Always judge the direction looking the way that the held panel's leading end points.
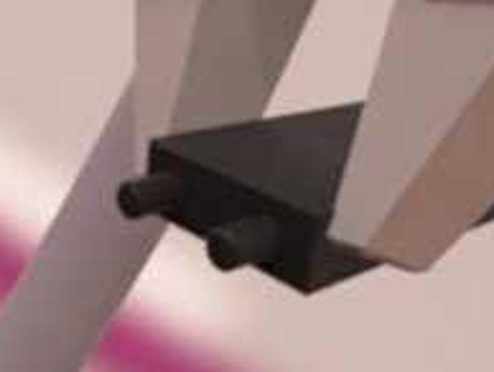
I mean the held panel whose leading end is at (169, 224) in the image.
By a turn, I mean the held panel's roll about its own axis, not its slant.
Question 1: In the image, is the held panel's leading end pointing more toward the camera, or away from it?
toward
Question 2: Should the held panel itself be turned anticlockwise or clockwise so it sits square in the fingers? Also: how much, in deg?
clockwise, 7°
